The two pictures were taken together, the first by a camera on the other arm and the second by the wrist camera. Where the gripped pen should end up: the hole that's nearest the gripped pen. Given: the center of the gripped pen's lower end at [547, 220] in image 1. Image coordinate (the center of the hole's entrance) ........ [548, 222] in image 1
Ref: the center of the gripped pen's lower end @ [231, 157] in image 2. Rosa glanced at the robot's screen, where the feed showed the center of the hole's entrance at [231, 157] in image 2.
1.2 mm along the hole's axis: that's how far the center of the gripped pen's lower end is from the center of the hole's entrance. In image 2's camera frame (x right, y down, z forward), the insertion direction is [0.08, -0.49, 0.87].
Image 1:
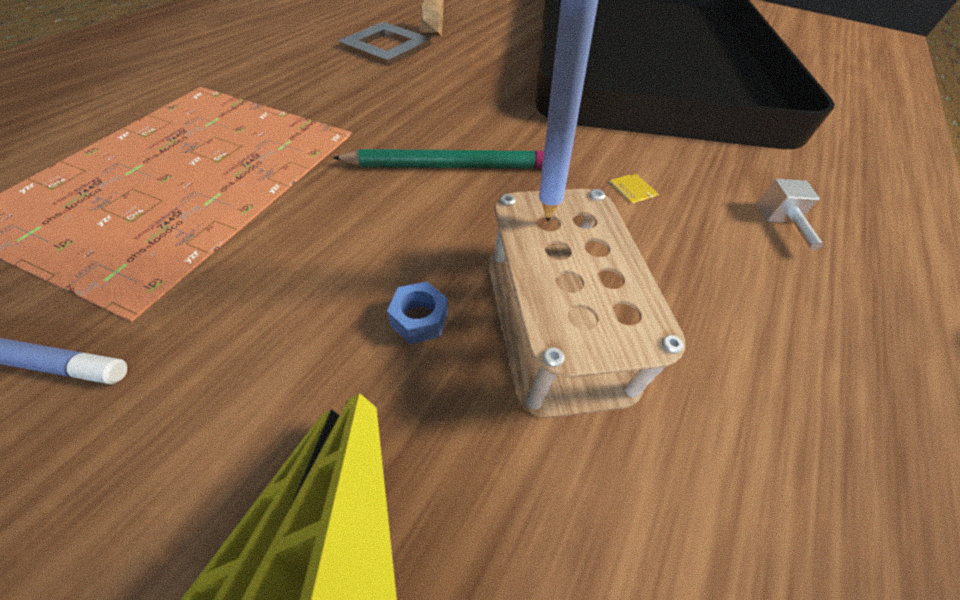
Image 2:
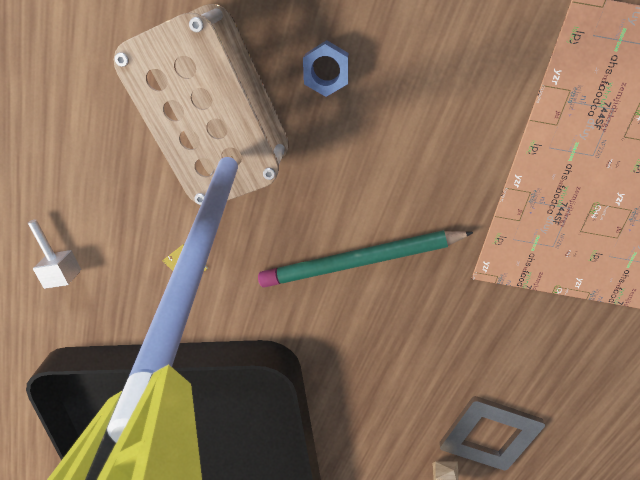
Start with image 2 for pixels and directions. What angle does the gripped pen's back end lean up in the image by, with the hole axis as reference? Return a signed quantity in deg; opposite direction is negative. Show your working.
Leading end at [231, 157]
50 mm back along its center line: [210, 212]
If it were straight, that would be at [198, 208]
The difference has a component of 3.4 px down in the image
At about 2.6 px/mm, that's 3.4 / 2.6 = 1.3 mm
Its back end leans asin(1.3 / 50) = 1° that way, so its leading end points up in the image
So: -1

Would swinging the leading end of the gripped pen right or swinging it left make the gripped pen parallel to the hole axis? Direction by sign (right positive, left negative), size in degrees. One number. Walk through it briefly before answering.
Leading end at [231, 157]
50 mm back along its center line: [210, 212]
If it were straight, that would be at [198, 208]
The difference has a component of 11.9 px right
At about 2.82 px/mm, that's 11.9 / 2.82 = 4.2 mm
Its back end leans asin(4.2 / 50) = 5° that way, so its leading end points left
So: +5
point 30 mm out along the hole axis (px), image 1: [568, 145]
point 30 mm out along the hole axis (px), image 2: [213, 185]
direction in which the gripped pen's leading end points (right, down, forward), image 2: [0.00, -0.52, 0.86]
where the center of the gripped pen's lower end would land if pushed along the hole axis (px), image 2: [232, 156]
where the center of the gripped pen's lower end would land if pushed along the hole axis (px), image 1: [547, 223]
